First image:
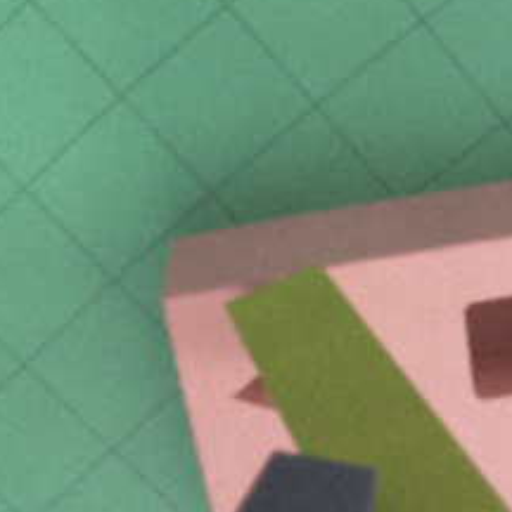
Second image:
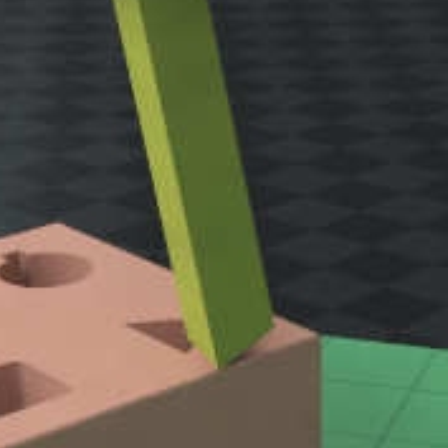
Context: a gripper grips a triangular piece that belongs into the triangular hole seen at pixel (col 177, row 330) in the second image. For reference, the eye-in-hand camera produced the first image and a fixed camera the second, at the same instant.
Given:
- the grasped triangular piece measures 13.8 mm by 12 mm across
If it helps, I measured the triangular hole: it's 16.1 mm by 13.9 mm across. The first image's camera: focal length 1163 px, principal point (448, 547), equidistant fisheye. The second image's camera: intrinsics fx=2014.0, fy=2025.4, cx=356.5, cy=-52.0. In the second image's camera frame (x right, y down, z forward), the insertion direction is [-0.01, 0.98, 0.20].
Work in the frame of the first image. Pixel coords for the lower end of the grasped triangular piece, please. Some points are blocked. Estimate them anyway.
(280, 307)
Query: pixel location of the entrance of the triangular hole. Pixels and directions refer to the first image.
(295, 385)
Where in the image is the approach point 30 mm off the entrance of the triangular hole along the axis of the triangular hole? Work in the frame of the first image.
(310, 480)
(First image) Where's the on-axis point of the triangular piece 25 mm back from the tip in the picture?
(328, 383)
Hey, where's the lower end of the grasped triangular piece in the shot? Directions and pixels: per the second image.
(227, 347)
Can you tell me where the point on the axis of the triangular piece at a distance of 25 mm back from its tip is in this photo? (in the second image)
(194, 193)
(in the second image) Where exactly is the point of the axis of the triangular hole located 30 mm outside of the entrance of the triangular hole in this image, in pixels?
(175, 144)
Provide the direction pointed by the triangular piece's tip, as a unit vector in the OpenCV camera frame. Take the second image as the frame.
[0.18, 0.95, 0.25]
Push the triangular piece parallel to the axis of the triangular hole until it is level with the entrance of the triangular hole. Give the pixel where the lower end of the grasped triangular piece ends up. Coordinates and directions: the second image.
(227, 353)
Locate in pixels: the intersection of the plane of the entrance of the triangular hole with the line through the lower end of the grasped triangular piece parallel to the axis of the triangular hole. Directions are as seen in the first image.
(279, 304)
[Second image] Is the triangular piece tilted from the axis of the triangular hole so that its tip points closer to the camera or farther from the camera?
Farther
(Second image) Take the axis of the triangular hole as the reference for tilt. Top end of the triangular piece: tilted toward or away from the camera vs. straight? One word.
toward
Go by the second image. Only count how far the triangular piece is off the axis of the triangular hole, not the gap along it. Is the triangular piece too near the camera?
Yes
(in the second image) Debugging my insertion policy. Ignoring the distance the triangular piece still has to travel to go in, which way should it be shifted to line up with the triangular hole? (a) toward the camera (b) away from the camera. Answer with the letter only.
b
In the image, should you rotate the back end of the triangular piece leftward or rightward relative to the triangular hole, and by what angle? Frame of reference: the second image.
Rightward, 10.8°
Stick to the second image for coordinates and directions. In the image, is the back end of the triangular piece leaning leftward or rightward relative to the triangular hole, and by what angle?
Leftward, 10.8°
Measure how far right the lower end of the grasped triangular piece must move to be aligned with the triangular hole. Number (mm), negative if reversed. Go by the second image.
-7.6
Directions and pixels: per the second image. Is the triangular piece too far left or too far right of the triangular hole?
right
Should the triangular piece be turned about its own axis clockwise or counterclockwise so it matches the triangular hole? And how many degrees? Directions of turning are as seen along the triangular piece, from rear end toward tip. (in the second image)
19.7° counterclockwise
